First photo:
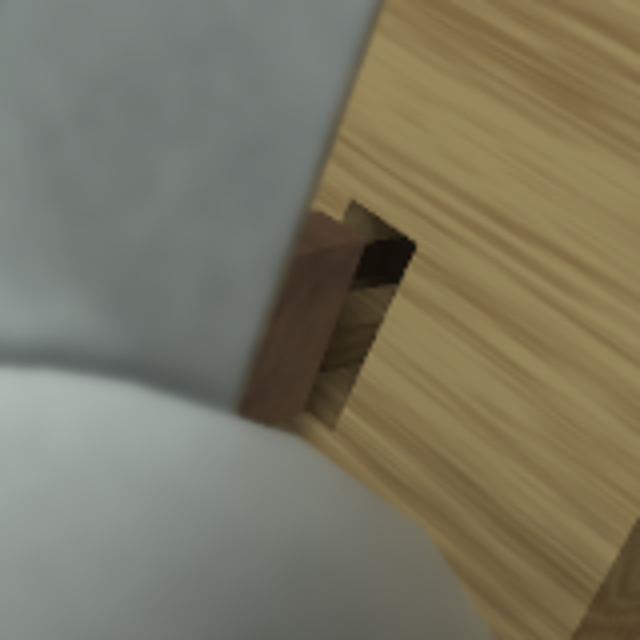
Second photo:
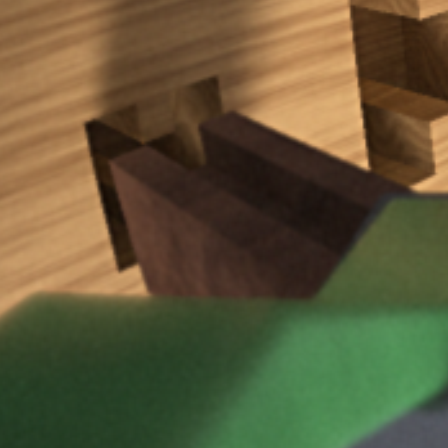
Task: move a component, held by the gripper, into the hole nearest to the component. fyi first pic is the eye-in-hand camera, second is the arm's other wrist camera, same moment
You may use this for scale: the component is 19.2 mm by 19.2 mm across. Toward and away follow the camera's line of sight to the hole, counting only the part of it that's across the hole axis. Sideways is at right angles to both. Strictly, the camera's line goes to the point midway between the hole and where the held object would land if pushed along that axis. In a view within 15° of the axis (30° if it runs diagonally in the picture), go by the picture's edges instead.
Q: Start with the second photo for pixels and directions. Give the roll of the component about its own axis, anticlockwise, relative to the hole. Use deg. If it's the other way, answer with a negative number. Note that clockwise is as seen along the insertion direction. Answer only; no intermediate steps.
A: 3

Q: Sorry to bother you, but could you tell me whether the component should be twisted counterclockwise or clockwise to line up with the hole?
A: Clockwise

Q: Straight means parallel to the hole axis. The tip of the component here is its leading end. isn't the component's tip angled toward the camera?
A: no

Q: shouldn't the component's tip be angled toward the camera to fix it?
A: yes
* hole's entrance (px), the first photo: (291, 277)
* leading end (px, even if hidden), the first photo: (257, 276)
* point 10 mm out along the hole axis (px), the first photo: (222, 288)
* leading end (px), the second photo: (187, 200)
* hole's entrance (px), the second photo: (166, 172)
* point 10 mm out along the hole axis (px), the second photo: (202, 190)
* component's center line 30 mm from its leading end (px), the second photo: (300, 270)
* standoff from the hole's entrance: 7.1 mm
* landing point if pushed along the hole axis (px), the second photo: (162, 187)
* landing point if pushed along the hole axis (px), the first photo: (306, 268)

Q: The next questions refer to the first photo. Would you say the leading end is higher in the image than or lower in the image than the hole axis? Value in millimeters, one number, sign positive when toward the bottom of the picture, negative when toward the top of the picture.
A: -0.7
